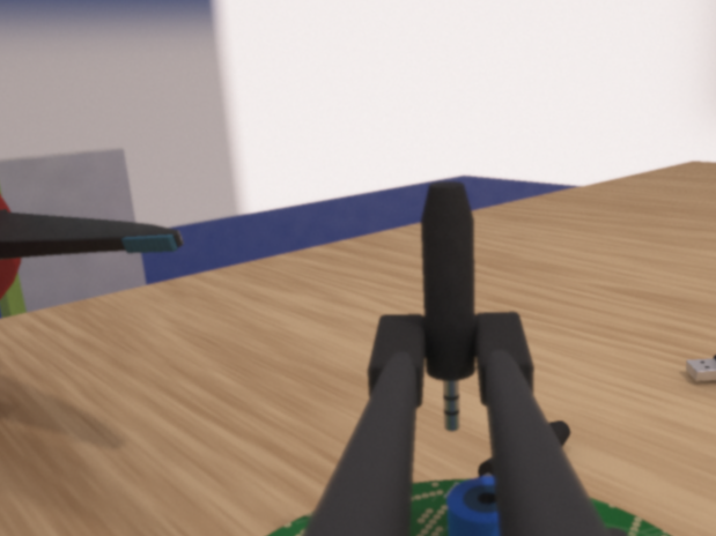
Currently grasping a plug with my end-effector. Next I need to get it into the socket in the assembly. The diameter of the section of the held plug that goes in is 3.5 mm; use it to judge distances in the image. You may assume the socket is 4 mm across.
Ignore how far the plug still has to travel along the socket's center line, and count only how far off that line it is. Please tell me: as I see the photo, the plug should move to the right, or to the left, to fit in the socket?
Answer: To the right

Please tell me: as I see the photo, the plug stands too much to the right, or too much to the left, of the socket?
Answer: Too much to the left

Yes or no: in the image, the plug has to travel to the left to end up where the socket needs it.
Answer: No

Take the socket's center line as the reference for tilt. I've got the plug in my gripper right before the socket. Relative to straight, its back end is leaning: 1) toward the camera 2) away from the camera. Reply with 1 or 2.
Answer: 1

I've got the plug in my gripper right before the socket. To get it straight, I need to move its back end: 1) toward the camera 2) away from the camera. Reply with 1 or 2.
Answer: 2

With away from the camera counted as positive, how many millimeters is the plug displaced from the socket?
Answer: 24.2 mm
